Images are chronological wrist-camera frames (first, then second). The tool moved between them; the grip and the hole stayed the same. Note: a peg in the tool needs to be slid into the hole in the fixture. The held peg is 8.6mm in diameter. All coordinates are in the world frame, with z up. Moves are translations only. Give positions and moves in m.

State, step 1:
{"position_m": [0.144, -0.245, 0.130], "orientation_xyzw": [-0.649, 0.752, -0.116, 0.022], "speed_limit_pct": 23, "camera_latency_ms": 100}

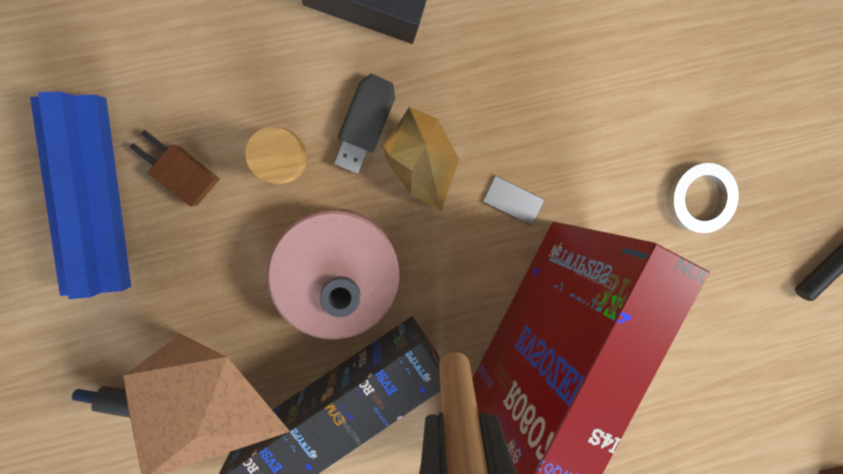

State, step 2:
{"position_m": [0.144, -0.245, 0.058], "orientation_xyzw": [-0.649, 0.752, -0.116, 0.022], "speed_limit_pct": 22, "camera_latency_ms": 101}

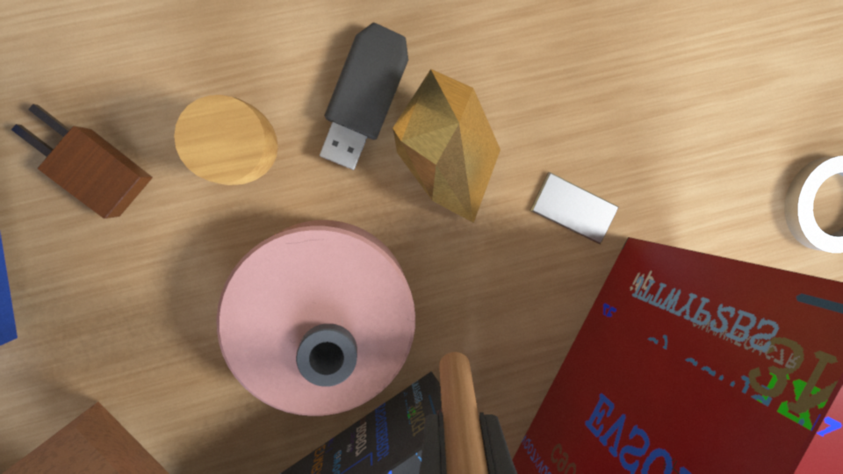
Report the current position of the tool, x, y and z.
[0.144, -0.245, 0.058]
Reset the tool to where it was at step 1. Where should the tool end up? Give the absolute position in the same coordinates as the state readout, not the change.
[0.144, -0.245, 0.130]
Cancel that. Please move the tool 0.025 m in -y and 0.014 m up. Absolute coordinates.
[0.144, -0.270, 0.072]
